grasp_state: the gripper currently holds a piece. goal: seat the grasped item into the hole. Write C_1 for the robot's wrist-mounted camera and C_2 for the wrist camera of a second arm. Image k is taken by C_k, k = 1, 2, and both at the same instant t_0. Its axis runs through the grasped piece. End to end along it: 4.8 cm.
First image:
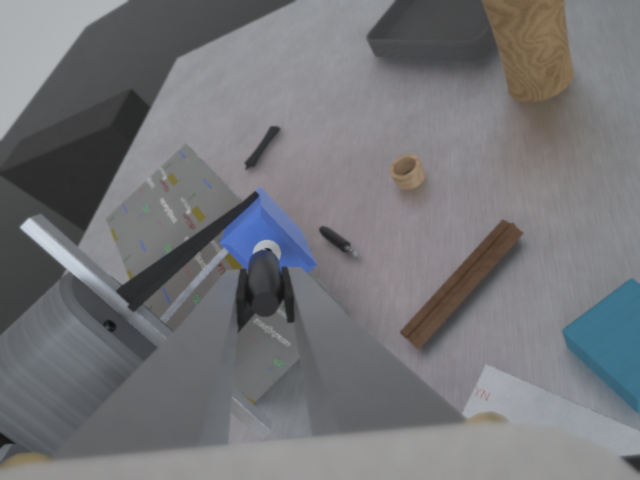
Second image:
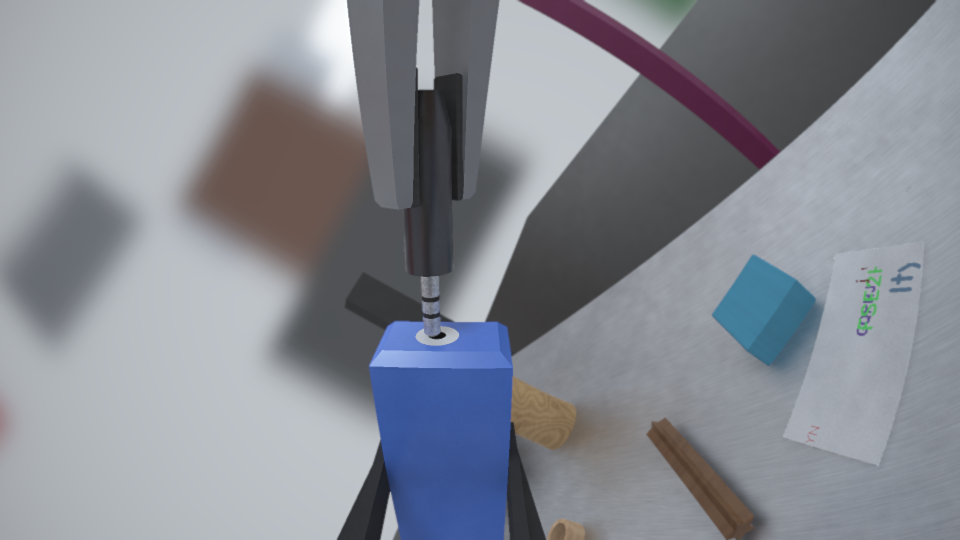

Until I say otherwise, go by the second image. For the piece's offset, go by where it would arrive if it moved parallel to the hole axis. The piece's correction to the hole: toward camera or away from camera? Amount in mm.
Away from camera, 0.7 mm.
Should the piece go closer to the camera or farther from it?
Farther
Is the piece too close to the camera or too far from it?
Too close
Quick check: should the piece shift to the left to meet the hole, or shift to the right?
It should shift to the right.
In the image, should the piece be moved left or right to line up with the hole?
Right
